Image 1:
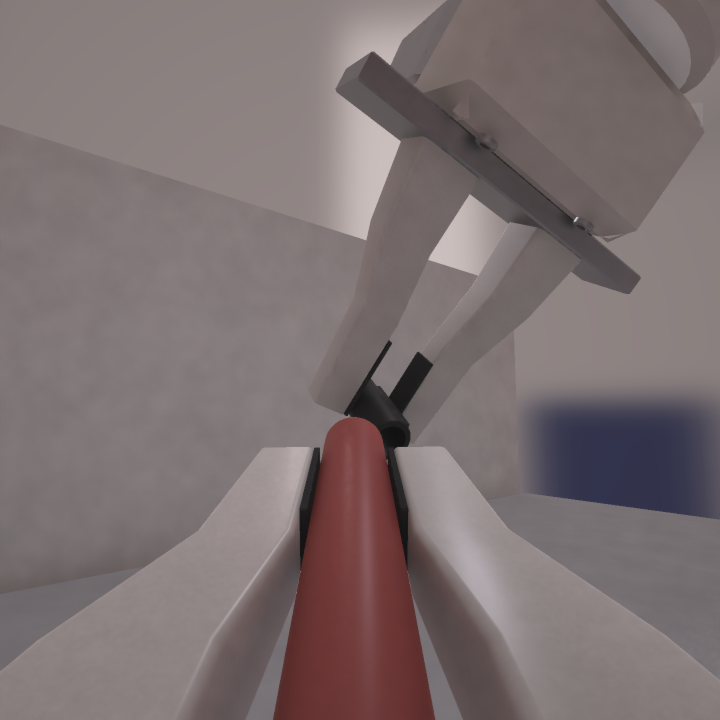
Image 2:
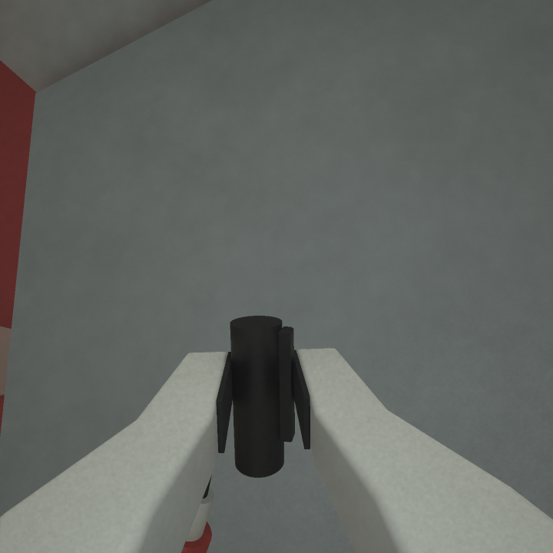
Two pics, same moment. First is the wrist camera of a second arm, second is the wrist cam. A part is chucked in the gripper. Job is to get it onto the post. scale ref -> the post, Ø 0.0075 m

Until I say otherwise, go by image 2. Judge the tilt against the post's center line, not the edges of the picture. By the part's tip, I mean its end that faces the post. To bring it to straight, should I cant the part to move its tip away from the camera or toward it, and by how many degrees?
Tip toward the camera, 7°
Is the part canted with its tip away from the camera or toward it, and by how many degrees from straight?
Tip away from the camera, 7°
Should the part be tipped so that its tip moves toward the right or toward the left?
Its tip should move toward the left.
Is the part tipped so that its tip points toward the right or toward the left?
Its tip points toward the right.
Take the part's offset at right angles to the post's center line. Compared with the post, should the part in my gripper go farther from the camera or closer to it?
It should go closer to the camera.
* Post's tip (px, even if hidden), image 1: [353, 424]
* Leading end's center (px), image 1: [390, 441]
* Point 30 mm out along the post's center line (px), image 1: [353, 395]
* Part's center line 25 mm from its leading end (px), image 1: [360, 396]
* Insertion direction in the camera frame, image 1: [0.01, 0.15, -0.99]
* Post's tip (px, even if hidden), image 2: [207, 468]
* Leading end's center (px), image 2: [259, 461]
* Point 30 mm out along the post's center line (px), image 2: [252, 341]
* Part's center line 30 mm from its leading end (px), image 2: [256, 331]
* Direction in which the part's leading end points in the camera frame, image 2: [0.02, 0.99, 0.13]
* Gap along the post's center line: 4.7 mm
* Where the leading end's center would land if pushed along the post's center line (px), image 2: [252, 481]
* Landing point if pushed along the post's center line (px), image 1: [391, 447]
